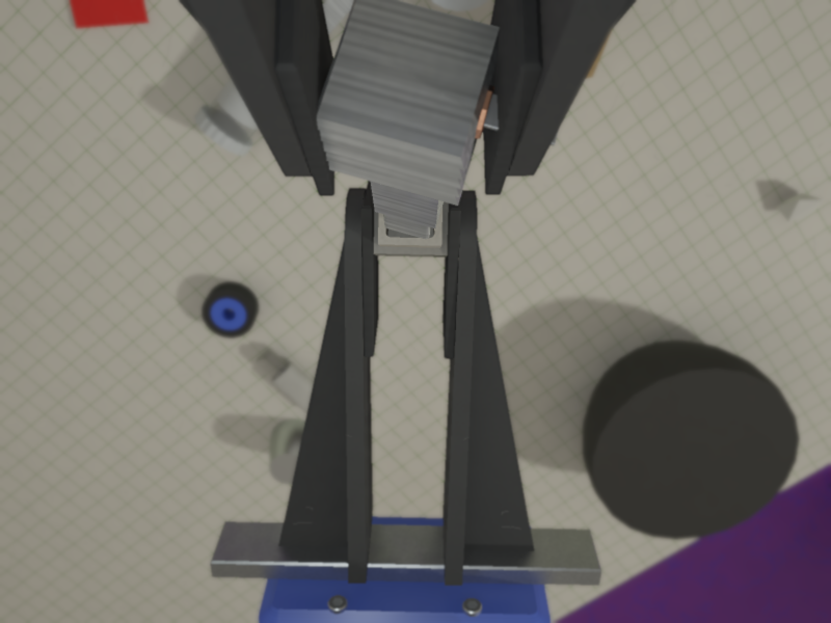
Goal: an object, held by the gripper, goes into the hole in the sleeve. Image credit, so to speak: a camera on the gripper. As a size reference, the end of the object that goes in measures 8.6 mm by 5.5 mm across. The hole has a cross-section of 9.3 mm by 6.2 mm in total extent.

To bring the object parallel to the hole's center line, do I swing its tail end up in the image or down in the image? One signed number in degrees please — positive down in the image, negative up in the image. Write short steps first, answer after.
Leading end at [410, 220]
50 mm back along its center line: [409, 87]
If it were straight, that would be at [404, 188]
The difference has a component of 103.8 px up in the image
At about 8.51 px/mm, that's 103.8 / 8.51 = 12.2 mm
Its tail end leans asin(12.2 / 50) = 14° that way, so its leading end points down in the image
Final answer: 14
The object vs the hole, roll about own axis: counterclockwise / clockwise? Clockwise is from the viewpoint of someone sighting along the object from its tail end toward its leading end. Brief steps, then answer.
Across its leading end, its midline runs from [389, 215] to [430, 226]
Matched to the hole, that would run from [388, 220] to [431, 221]
So it's rolled about 15° clockwise
Final answer: clockwise
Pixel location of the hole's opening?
[410, 221]
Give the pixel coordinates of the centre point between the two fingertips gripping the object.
[409, 133]
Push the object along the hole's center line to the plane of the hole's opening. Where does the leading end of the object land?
[410, 221]
